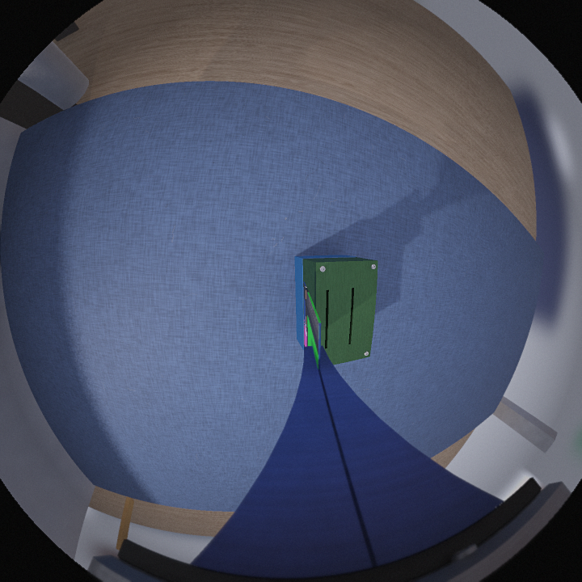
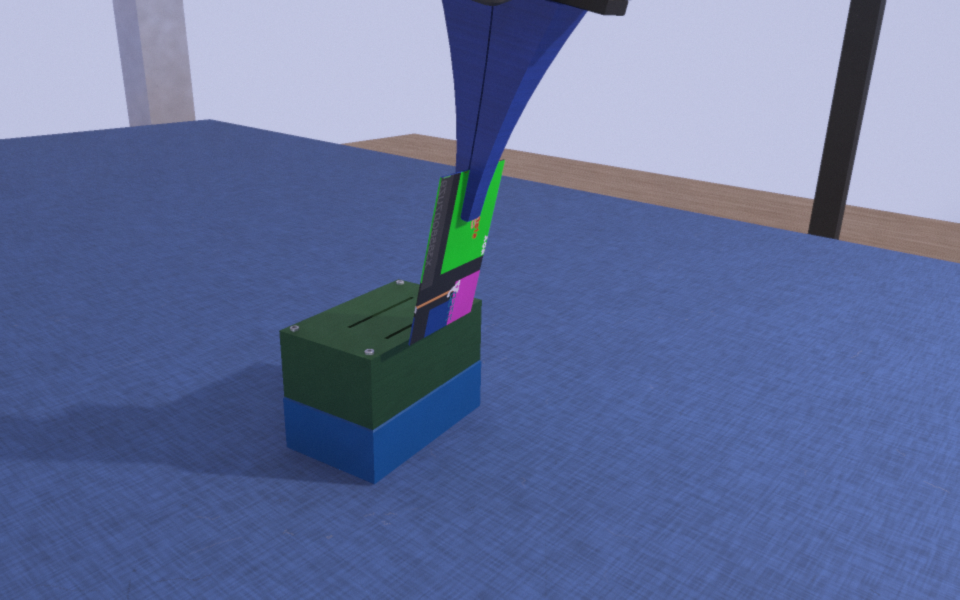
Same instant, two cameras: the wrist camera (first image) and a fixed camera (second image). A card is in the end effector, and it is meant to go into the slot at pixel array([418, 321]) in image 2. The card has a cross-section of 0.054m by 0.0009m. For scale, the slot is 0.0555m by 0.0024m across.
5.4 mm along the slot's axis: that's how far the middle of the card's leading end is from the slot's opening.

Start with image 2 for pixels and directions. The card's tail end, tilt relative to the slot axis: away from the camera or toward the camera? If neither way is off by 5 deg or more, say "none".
toward
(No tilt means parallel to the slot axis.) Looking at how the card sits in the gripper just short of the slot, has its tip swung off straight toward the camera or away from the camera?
Its tip has swung 7° away from the camera.
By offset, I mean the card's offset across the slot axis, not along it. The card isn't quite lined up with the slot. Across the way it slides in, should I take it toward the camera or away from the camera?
away
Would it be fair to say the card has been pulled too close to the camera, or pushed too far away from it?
pulled
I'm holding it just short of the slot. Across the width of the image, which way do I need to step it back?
To the left.
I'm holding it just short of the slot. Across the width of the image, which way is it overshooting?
To the right.
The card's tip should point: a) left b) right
b
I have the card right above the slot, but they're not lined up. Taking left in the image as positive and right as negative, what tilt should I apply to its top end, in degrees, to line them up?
10°
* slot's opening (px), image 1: (326,320)
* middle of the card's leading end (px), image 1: (304,314)
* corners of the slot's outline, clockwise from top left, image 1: (326,290), (328,289), (327,348), (324,348)
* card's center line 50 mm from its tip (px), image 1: (310,342)
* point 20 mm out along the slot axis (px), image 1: (336,329)
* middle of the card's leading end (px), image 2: (441,327)
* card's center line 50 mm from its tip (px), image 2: (459,238)
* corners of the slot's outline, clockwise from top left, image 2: (383,338), (445,305), (449,306), (387,339)
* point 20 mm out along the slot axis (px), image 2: (418,286)
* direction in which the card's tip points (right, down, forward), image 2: [-0.20, 0.87, 0.45]
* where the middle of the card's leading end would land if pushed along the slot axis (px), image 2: (441,337)
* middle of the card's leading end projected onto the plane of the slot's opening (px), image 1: (302,312)
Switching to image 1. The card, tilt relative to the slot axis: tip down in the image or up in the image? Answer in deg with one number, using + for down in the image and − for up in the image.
0
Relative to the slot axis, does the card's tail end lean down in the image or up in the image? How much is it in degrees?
0 deg
